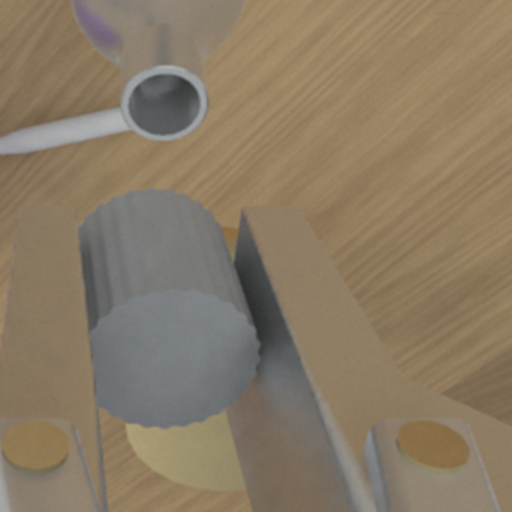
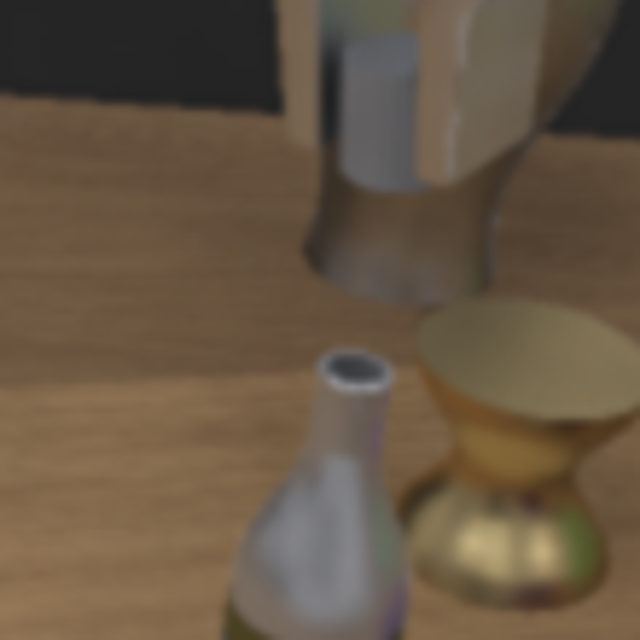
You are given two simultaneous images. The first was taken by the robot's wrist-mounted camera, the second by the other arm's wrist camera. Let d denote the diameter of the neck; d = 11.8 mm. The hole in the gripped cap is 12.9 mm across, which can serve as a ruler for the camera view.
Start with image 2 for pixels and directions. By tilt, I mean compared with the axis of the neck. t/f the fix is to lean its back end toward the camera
false
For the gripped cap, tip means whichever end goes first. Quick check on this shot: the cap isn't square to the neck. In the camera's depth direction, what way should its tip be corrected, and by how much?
Toward the camera, 2°
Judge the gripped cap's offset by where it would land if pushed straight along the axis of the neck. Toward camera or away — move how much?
4 mm away from the camera.
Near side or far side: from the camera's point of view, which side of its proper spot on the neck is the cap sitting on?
Near side
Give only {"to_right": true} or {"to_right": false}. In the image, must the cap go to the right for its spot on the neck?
{"to_right": false}
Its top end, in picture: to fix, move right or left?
right
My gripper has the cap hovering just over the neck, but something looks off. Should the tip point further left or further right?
Further left.
